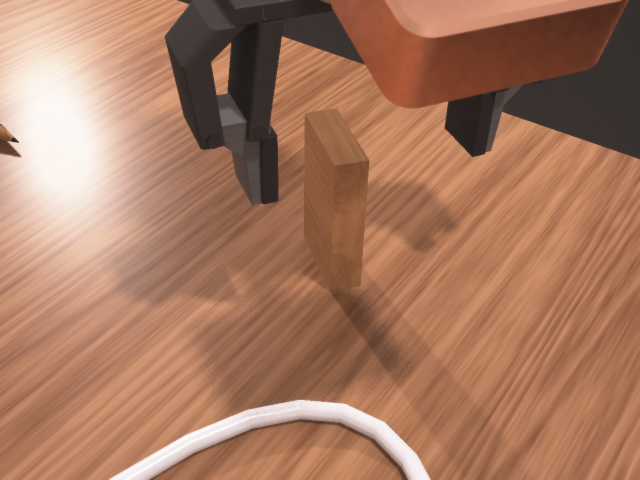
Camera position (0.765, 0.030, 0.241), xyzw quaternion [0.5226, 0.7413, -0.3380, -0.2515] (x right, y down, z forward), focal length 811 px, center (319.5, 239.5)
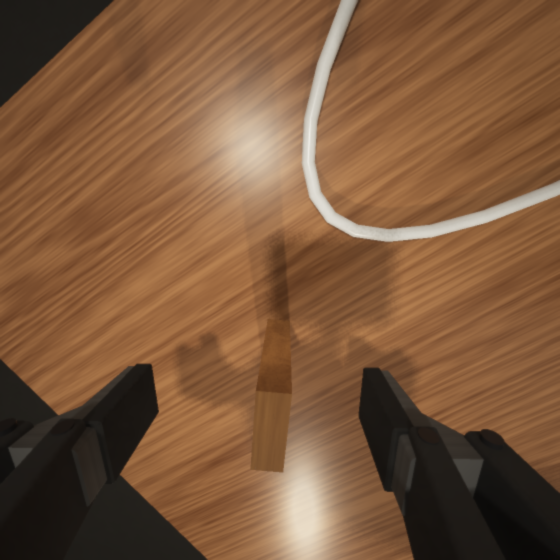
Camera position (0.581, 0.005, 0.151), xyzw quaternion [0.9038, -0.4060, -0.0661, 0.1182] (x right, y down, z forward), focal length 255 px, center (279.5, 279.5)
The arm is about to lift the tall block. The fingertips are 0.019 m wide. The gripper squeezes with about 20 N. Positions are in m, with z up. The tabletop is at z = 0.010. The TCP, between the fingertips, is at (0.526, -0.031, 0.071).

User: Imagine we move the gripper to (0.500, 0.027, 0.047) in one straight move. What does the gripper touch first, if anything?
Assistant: The tall block

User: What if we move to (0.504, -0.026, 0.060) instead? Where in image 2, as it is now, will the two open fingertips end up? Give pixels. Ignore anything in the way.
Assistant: (132, 397) and (307, 400)

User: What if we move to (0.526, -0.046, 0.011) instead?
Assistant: (224, 335) and (349, 337)

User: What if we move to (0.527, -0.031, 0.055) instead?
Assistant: (176, 360) and (351, 364)

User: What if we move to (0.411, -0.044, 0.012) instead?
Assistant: (122, 444) and (229, 446)

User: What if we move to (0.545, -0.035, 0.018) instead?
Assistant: (227, 307) and (363, 309)

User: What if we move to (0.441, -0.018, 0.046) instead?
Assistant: (70, 443) and (212, 447)

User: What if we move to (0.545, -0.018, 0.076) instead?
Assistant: (148, 341) and (379, 344)
